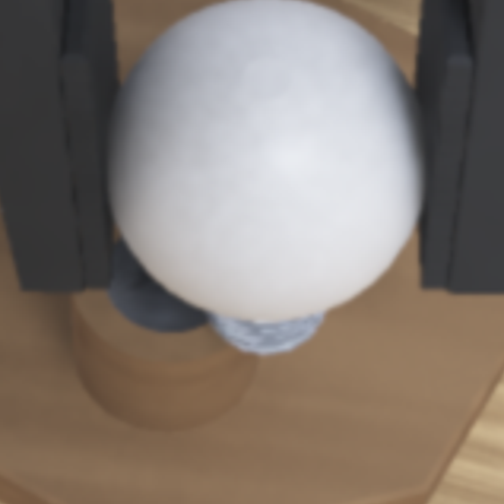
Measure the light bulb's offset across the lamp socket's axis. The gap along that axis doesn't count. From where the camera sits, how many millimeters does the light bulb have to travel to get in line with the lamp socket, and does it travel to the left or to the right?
9.1 mm, to the left
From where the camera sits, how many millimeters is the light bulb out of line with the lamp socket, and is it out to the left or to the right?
9.1 mm, to the right
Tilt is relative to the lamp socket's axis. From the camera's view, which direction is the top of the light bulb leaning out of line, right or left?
Left
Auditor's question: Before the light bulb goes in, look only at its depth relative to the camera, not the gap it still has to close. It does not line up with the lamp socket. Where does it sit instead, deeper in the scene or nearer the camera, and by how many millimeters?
Nearer the camera, 3.0 mm
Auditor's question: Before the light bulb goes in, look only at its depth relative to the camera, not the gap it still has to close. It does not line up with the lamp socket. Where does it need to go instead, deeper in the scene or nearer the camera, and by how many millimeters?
Deeper in the scene, 3.0 mm
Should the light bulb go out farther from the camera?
Yes
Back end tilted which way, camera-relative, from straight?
Toward the camera.
